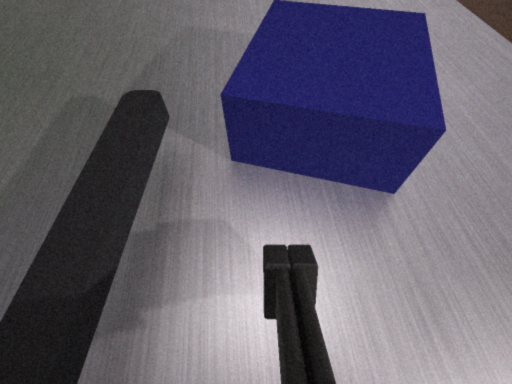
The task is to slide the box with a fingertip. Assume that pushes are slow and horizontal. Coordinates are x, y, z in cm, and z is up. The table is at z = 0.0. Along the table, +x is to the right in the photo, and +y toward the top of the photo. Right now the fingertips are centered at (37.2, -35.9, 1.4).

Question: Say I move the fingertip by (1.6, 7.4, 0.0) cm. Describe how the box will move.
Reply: It slides along with almost no turn.

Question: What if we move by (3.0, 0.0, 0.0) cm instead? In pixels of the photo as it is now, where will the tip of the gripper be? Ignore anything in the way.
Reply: (360, 269)
